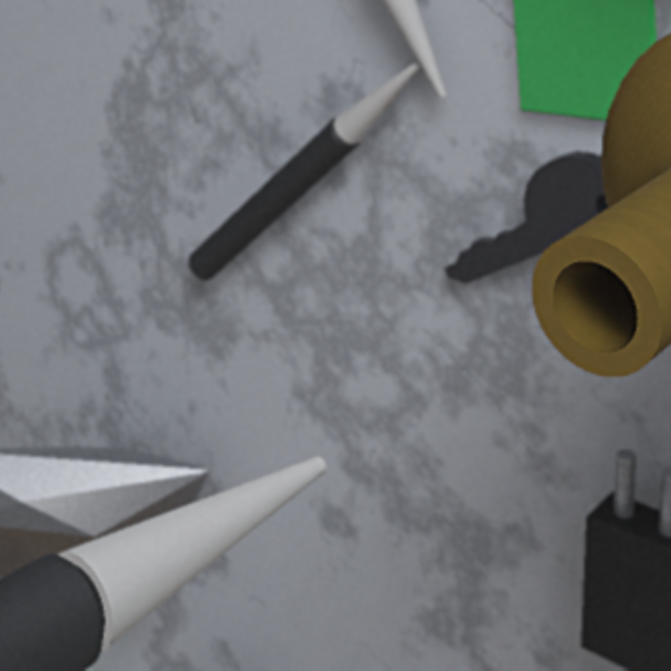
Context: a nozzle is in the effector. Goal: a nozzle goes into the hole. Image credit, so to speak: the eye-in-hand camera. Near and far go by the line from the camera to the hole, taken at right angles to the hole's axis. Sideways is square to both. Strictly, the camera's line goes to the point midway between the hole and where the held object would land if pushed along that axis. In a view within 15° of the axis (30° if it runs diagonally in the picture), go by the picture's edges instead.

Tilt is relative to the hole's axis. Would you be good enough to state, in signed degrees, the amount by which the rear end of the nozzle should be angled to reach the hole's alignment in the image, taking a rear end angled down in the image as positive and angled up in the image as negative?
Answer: +4°
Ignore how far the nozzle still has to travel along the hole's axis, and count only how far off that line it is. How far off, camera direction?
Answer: 8.6 mm too far from the camera.
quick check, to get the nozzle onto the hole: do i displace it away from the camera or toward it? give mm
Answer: toward the camera, 8.6 mm
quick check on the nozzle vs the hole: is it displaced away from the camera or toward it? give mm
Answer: away from the camera, 8.6 mm
